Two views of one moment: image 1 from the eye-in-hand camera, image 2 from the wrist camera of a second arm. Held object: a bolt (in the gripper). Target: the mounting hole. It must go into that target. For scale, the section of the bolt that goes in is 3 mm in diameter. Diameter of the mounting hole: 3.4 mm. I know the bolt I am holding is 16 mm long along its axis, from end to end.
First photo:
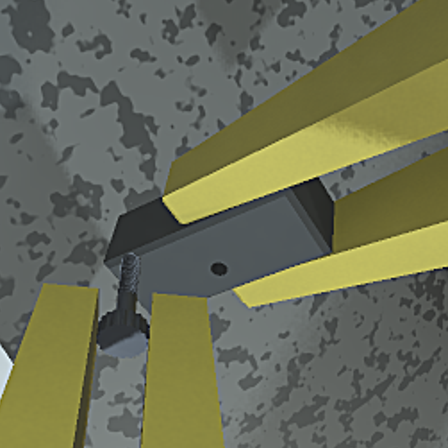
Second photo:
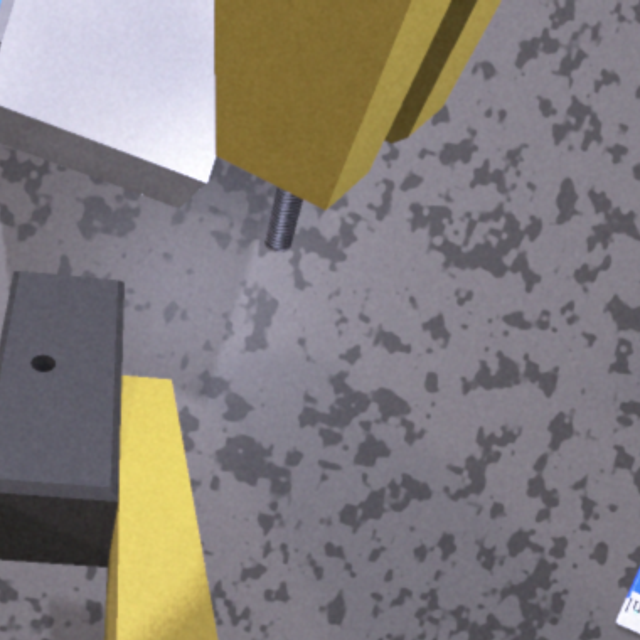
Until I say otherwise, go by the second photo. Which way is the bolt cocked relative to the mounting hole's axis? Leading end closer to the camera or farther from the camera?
farther
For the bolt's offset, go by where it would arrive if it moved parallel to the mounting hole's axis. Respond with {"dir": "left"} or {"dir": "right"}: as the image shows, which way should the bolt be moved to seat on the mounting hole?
{"dir": "left"}
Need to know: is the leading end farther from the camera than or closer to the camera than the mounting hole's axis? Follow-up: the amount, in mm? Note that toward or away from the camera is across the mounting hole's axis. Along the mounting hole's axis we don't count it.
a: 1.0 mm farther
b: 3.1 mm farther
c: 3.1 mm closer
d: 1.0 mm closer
d
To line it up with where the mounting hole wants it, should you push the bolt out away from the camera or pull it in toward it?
Push out
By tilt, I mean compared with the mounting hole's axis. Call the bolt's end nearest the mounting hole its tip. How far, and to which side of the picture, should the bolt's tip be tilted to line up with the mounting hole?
3.8° to the left
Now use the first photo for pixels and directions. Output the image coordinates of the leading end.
[131, 259]
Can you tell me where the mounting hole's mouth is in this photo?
[219, 269]
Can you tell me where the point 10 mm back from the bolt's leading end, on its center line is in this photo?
[126, 307]
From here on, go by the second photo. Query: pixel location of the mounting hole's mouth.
[43, 363]
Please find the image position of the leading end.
[277, 243]
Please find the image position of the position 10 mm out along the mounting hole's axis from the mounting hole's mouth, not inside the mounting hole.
[45, 305]
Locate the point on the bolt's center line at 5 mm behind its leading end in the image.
[286, 206]
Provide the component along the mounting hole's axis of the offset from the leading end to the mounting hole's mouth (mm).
24.7
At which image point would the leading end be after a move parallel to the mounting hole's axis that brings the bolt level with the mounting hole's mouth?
[230, 399]
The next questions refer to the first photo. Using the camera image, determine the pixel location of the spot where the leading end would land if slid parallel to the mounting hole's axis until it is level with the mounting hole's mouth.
[160, 164]
